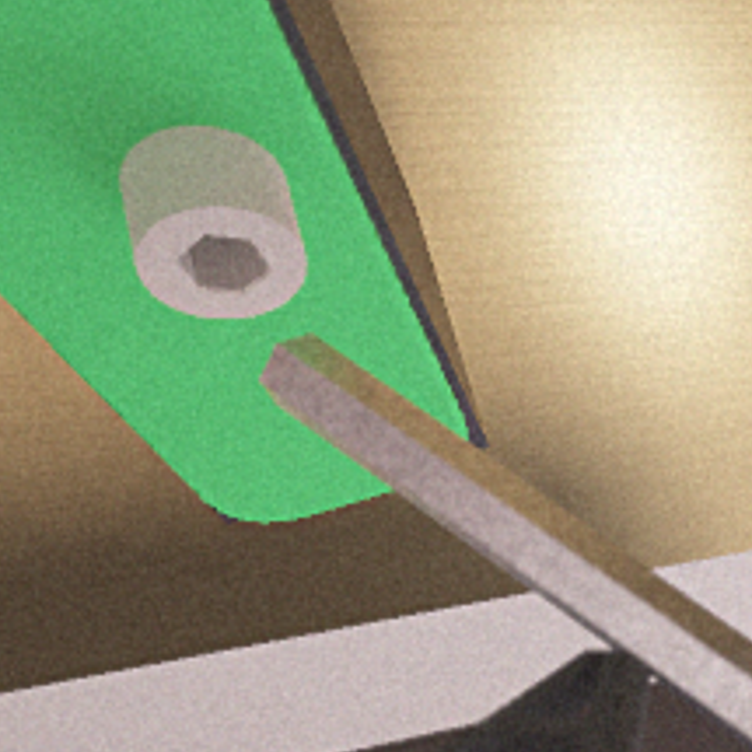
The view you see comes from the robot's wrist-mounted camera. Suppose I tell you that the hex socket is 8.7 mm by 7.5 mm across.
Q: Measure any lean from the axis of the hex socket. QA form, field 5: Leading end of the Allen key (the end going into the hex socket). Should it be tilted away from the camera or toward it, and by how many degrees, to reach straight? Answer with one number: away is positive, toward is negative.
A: -11°

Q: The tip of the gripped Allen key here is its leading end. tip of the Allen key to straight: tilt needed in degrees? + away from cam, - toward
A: -11°

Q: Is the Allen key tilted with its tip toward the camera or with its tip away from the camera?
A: It's tilted 11° with its tip away from the camera.

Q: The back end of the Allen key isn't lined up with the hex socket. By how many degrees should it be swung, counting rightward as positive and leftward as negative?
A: -31°

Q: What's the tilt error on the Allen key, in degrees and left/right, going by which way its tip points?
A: 31° left

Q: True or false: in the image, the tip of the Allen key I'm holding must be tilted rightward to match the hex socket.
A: True

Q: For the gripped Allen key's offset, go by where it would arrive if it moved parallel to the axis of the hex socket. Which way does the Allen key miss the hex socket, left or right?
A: right

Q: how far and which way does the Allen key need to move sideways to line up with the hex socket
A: 4.0 mm left
